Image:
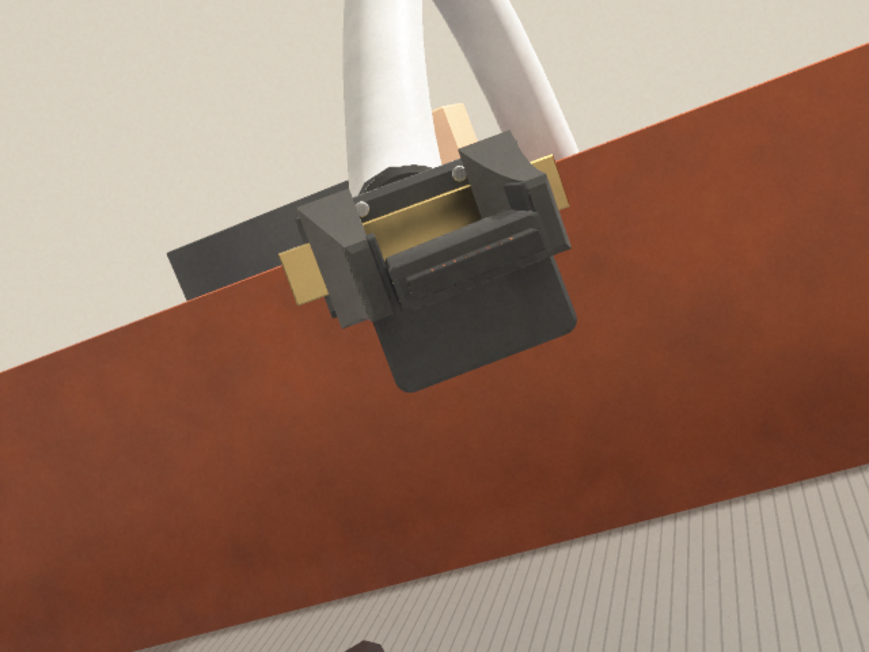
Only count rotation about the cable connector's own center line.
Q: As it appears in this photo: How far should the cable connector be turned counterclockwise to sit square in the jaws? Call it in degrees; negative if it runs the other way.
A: -1.5

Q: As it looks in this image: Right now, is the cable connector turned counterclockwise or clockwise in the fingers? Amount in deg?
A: 1.5° counterclockwise

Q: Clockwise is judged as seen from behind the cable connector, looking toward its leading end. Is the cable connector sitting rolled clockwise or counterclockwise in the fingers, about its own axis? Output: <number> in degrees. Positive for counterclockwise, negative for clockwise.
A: -1.5
